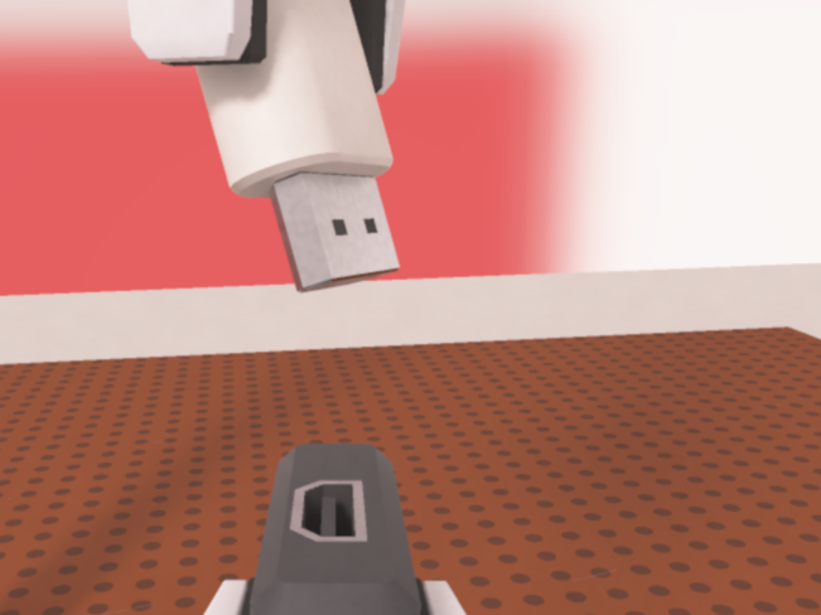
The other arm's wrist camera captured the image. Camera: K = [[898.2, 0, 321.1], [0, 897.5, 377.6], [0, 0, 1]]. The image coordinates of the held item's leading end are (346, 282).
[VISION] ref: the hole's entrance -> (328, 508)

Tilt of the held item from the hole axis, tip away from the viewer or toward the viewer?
Toward
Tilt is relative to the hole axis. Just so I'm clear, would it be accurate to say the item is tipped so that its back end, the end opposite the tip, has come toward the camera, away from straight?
No
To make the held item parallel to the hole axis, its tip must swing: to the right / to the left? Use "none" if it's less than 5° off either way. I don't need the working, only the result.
Left
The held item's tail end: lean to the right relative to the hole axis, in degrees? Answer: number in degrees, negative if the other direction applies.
-16
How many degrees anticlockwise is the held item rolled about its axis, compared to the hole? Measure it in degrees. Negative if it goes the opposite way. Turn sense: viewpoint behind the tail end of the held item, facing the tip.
-26
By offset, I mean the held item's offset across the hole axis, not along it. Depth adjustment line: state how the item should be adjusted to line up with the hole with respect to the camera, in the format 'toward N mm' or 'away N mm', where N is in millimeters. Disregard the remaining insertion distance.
away 5 mm
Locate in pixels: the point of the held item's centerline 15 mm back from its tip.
(299, 113)
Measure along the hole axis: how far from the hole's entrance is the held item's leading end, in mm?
23 mm
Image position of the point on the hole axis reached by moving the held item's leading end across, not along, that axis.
(328, 275)
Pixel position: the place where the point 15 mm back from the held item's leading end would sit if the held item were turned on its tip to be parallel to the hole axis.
(347, 101)
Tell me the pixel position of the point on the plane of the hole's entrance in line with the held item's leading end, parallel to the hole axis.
(345, 529)
